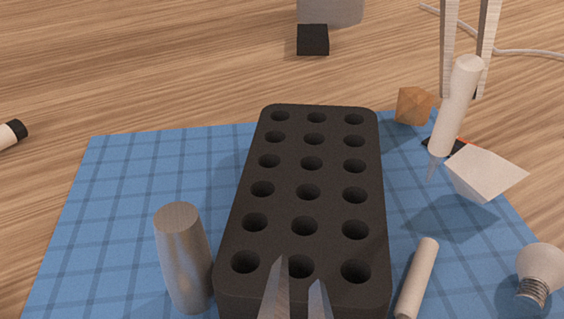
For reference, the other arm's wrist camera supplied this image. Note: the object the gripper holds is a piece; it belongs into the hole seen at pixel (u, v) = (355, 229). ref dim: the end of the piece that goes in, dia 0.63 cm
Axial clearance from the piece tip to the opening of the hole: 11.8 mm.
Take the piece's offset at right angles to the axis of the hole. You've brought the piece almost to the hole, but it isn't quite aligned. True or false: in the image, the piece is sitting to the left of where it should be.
False
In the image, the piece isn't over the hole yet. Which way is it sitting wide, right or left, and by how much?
Right, 27.9 mm
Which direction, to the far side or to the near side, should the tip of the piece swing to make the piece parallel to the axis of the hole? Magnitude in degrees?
12° to the near side
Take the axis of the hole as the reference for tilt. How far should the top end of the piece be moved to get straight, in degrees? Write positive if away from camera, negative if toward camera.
+12°
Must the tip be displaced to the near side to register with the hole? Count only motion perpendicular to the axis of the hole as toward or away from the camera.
yes
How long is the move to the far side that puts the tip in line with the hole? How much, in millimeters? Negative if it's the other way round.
-28.7
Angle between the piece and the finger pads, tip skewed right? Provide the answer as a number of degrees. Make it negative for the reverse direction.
-1
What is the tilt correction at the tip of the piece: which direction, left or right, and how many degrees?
Right, 3°
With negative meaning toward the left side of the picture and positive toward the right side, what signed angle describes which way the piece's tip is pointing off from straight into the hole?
-3°
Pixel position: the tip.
[426, 182]
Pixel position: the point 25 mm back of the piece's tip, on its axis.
[439, 147]
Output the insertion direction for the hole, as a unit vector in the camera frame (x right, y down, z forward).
[0.02, 0.79, 0.61]
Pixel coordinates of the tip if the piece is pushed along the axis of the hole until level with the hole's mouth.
[422, 200]
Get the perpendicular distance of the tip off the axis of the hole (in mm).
40.0
